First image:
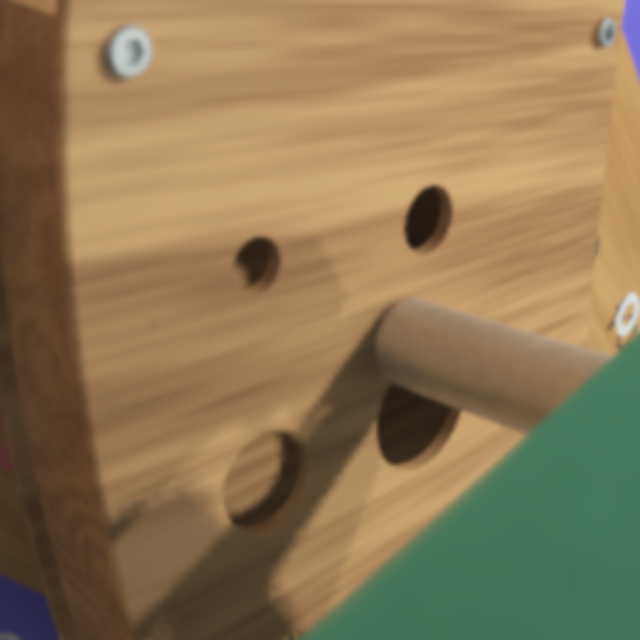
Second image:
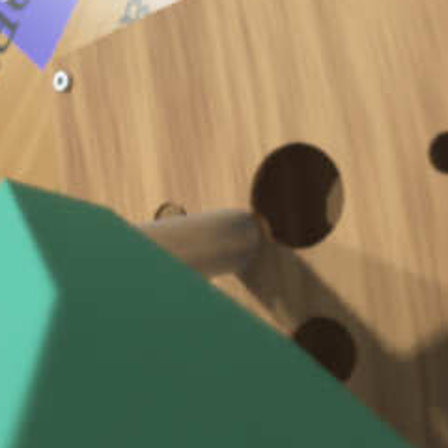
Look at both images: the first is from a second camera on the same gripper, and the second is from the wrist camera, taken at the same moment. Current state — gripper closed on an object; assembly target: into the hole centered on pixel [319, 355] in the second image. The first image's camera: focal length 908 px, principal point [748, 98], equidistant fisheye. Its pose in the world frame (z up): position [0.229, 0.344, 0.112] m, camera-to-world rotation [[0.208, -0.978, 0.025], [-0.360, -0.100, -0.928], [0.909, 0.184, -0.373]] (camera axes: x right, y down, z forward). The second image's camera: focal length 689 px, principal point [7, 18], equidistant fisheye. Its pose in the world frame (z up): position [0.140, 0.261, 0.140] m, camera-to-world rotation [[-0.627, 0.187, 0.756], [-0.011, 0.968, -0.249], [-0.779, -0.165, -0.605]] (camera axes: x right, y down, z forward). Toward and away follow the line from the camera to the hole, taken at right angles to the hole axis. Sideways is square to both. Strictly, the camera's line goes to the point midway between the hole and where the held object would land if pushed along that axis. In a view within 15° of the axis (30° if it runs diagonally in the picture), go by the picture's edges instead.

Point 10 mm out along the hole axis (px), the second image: [286, 372]
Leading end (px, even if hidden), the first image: [402, 339]
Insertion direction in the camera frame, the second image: [0.78, 0.16, 0.61]
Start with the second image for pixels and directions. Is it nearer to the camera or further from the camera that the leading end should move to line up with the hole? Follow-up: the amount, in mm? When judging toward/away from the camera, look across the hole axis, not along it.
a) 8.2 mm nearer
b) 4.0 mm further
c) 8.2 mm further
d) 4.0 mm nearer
a
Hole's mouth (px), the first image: [269, 485]
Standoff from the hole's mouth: 0.6 mm
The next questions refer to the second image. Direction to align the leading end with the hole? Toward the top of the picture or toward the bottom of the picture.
Down
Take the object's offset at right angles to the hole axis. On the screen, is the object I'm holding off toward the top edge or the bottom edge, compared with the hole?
top
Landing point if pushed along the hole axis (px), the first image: [399, 337]
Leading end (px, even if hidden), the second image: [237, 238]
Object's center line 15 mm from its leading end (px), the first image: [504, 375]
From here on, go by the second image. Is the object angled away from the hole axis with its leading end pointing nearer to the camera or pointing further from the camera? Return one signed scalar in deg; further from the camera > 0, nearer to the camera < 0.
-6.2
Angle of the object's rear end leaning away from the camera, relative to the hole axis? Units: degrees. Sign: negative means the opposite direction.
6.2
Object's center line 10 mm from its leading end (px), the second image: [194, 248]
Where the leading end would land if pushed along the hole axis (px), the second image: [239, 238]
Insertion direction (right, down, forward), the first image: [-0.91, -0.18, 0.37]
